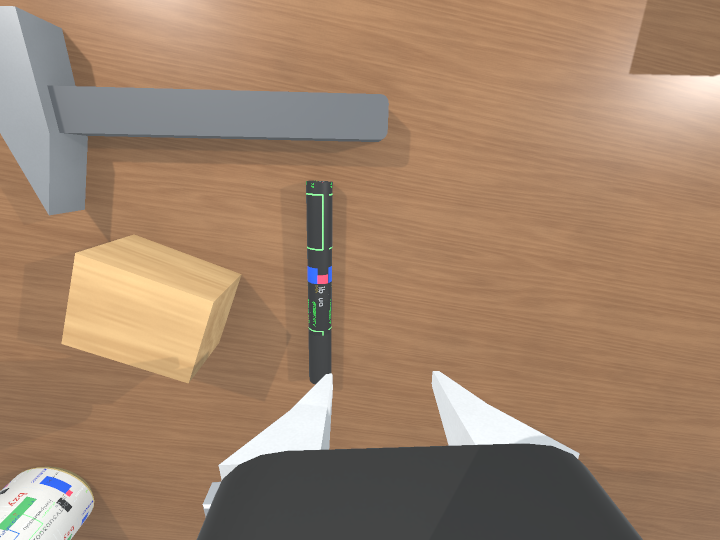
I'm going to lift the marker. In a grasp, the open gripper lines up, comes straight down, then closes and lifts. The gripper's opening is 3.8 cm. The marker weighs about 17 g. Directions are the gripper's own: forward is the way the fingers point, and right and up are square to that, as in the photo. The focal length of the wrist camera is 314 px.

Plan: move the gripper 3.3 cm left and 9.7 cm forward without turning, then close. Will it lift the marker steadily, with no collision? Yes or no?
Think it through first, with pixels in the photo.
Open fingertips: [291, 288] and [347, 286]
Their height above the table: 0.7 cm
Way in: clear.
The fingers overlap it by 0.9 cm from their tips.
Width at the pads: 1.5 cm
Once gripped, the pads press on it head-on.
Weight: about 17 g
Center of mass: [319, 290], 0.2 cm horizontally from the middle of where it's gripped
The pads can hold that.
Answer: Yes

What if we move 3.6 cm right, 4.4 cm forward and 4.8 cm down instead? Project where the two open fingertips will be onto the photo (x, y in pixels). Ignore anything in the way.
[404, 398] and [471, 396]

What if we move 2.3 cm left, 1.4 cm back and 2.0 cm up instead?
[254, 356] and [374, 353]
